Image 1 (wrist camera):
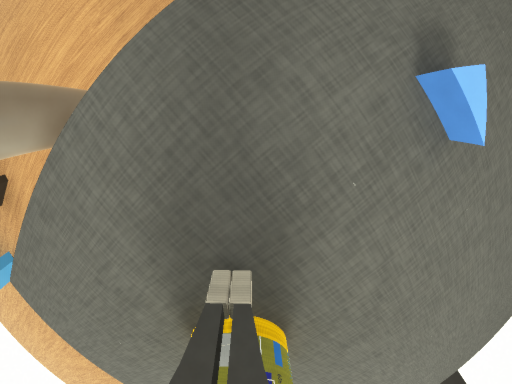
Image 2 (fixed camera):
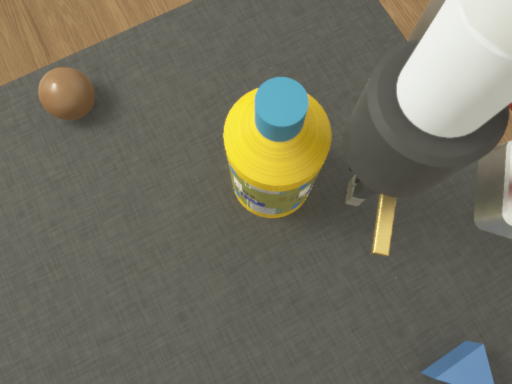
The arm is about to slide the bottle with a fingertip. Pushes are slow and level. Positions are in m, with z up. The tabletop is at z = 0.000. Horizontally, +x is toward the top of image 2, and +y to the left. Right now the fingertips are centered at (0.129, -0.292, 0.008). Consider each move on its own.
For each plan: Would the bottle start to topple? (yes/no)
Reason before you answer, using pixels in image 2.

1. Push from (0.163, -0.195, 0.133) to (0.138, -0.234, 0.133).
Center of mass: (274, 156)
Path: (224, 79) to (296, 121)
The push is 0.133 m up, and the edge of the base is 0.033 m past the center of mass.
Tipping takes table friction over about 0.2, and most tables have more.
Answer: yes

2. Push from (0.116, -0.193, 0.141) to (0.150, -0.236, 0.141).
Center of mass: (274, 156)
Path: (218, 155) to (300, 93)
The push is 0.141 m up, and the edge of the base is 0.033 m past the center of mass.
Tipping takes table friction over about 0.2, and most tables have more.
Answer: yes
